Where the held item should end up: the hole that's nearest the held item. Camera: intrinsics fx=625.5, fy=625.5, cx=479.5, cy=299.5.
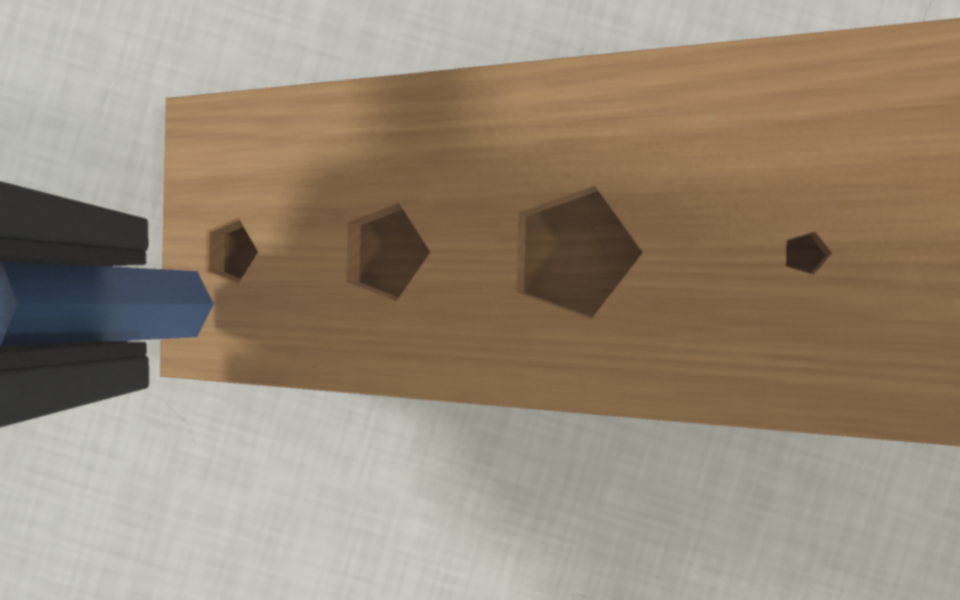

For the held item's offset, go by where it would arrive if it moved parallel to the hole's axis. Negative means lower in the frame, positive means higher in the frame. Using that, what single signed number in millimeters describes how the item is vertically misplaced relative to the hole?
-10.0 mm
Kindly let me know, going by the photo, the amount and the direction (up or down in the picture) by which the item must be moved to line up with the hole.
Up, 10.0 mm
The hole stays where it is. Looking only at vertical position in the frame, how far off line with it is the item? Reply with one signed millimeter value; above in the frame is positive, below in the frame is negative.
-10.0 mm
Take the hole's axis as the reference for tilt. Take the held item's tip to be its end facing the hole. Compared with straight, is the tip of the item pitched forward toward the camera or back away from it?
The tip is pitched forward toward the camera.
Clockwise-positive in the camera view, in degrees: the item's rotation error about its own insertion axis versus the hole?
-1.9°
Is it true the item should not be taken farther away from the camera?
Yes
